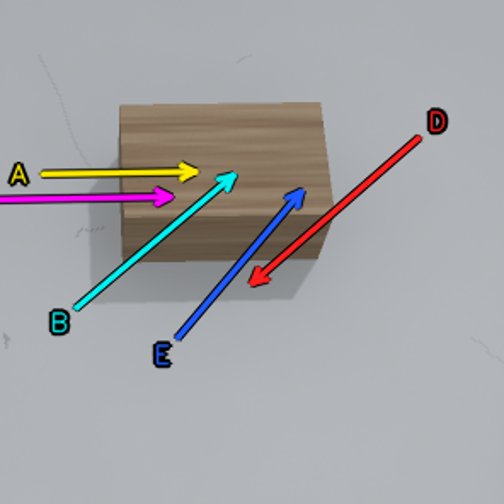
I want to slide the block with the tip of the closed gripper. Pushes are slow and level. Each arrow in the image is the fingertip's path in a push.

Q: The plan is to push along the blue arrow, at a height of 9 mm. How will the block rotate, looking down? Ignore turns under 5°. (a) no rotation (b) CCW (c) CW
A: b
